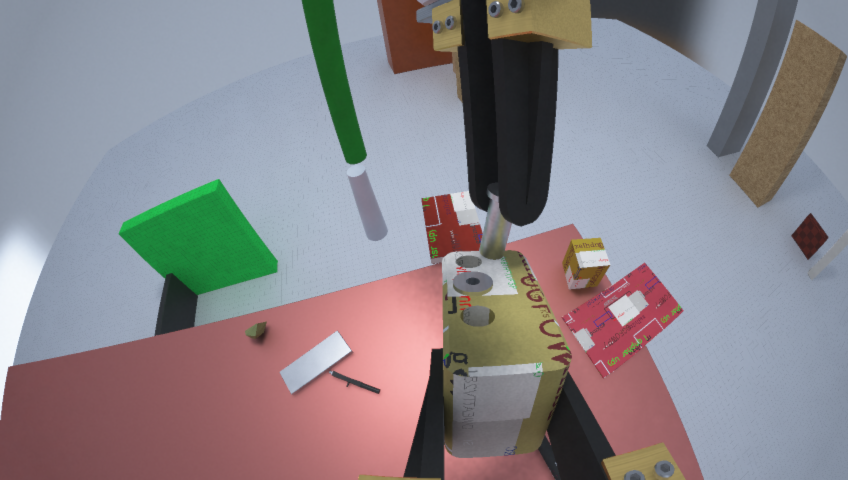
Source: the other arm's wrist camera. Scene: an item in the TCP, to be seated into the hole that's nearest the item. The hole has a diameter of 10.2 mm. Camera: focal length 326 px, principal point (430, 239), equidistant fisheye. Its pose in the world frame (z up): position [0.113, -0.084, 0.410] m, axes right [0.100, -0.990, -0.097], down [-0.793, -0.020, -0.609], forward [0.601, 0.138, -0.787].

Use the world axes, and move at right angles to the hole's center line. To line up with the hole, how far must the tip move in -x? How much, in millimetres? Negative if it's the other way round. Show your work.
Move right ≈ -8.7 mm, along [-0.02, -1.00, 0.01]
Move away from the camera ≈ -6.3 mm, along [0.88, -0.02, -0.48]
x: -8.7 × -0.02 + -6.3 × 0.88 = -5.4 mm
Answer: 5.4
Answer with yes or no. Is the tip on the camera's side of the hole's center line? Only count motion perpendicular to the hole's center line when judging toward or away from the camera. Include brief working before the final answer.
Tip at (491, 252), hole at (468, 261)
Gap along the axis ≈ 1.3 mm
Pushed straight in, it lands at (491, 254)
Its miss has a component of 7.4 px away from the camera
Scale that way ≈ 1.17 px/mm
Offset = 7.4 / 1.17 = 6.3 mm
Answer: No
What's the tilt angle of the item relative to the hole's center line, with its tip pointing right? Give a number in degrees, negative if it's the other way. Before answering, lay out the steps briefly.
Tip at (491, 252)
10 mm back along its center line: (496, 231)
If it were straight, that would be at (492, 228)
The difference has a component of 4.0 px right
At about 2.59 px/mm, that's 4.0 / 2.59 = 1.5 mm
Its back end leans asin(1.5 / 10) = 9° that way, so its tip points left
Answer: -9
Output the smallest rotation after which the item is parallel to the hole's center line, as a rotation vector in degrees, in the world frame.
[-8, 10, 4]
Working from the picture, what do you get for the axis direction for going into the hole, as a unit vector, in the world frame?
[-0.48, 0.00, -0.88]
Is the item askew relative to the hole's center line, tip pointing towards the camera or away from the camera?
Away
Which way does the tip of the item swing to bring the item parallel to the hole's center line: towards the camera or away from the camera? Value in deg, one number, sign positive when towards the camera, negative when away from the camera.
9
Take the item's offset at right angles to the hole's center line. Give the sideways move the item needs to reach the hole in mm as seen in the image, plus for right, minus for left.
-8.7 mm
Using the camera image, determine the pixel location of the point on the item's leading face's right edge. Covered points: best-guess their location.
(503, 253)
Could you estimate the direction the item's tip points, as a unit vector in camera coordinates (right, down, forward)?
[-0.09, 0.82, 0.56]
